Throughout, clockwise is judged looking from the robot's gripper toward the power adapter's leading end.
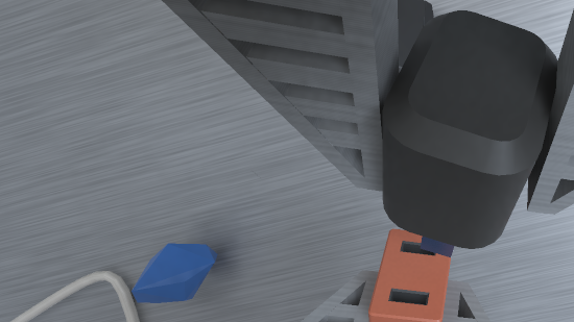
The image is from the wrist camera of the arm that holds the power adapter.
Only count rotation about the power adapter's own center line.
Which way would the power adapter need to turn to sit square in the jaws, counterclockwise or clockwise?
counterclockwise
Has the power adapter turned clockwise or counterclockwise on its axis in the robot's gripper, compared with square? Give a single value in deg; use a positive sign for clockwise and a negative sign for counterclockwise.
9
